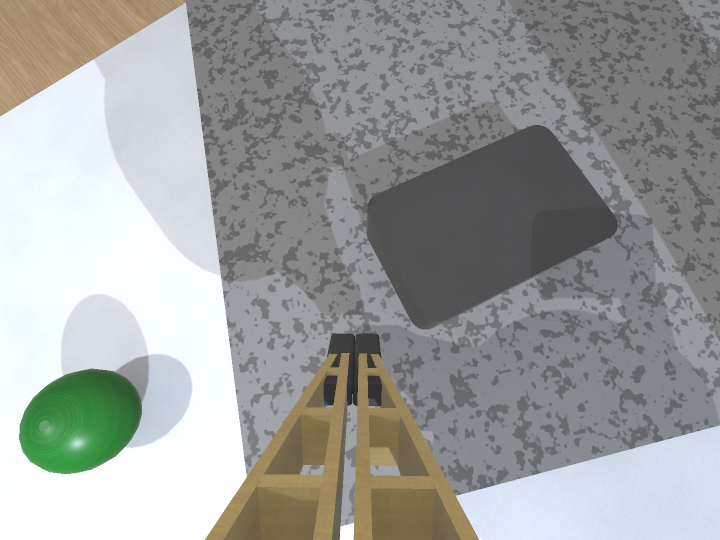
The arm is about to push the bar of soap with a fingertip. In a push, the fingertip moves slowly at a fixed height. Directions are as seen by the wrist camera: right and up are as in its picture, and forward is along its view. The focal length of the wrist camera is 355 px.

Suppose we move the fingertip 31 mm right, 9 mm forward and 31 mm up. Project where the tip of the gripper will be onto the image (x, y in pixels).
(431, 261)

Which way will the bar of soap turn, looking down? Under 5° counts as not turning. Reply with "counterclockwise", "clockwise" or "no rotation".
no rotation
